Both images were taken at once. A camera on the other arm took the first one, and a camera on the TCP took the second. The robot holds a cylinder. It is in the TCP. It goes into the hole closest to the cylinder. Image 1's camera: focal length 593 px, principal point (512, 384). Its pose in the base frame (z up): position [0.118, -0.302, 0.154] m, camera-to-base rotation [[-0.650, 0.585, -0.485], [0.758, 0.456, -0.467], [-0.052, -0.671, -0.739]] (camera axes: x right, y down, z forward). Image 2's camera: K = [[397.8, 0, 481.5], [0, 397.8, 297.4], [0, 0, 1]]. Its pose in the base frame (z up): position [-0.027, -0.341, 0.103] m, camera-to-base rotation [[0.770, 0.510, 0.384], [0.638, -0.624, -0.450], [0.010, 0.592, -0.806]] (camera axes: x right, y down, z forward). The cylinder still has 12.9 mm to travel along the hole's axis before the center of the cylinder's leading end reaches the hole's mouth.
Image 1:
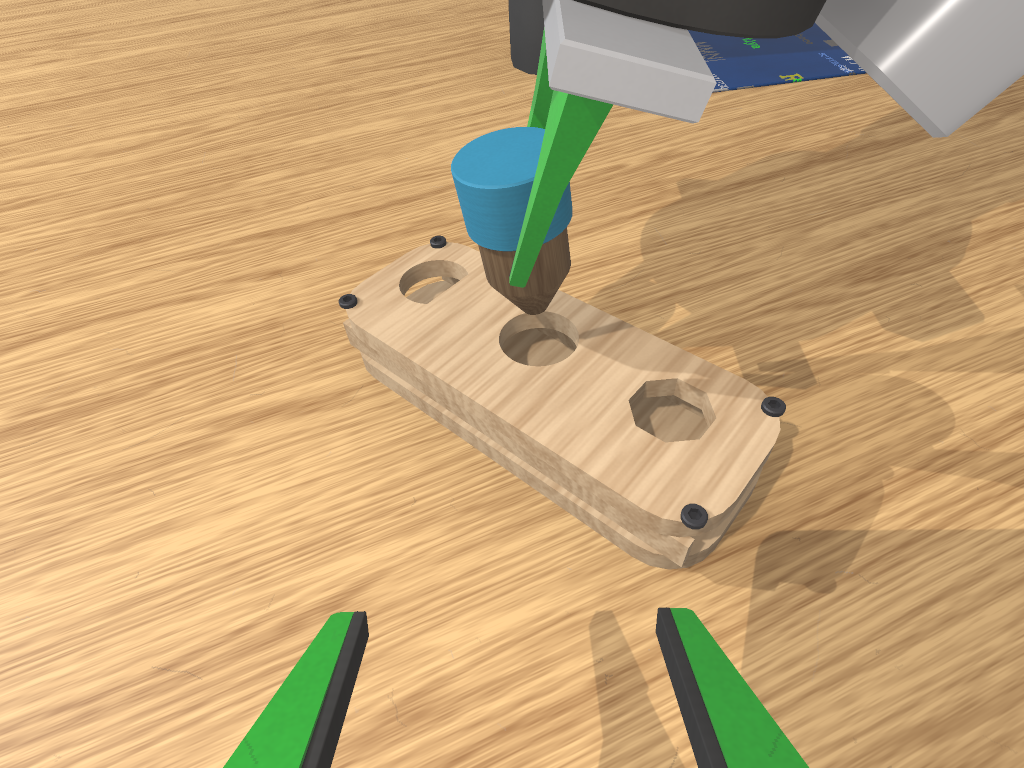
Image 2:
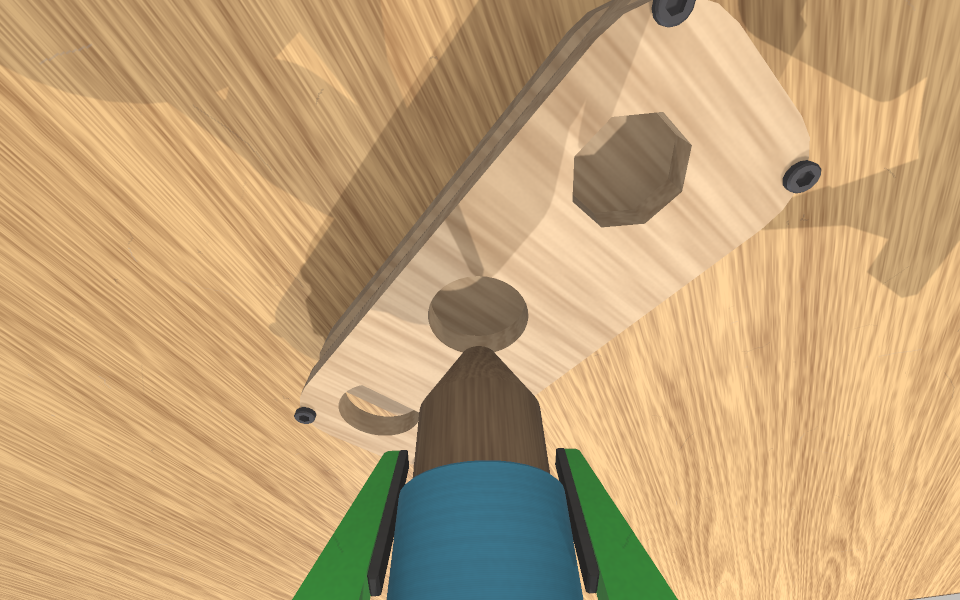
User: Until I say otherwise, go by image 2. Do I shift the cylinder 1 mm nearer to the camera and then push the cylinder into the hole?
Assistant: Not yet. Swing the cylinder's tail end 7° nearer to the camera, pivoting on its tip. Then make that move, and guide it straight in.
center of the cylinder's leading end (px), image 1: (535, 306)
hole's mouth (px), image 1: (538, 337)
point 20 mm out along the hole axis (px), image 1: (537, 287)
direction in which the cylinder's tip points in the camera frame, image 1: [0.17, 0.65, 0.74]
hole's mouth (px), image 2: (478, 318)
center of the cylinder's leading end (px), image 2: (478, 357)
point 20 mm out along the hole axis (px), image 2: (478, 378)
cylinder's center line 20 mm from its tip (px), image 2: (480, 440)
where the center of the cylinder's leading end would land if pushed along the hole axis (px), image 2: (478, 320)
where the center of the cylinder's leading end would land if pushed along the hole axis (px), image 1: (536, 337)
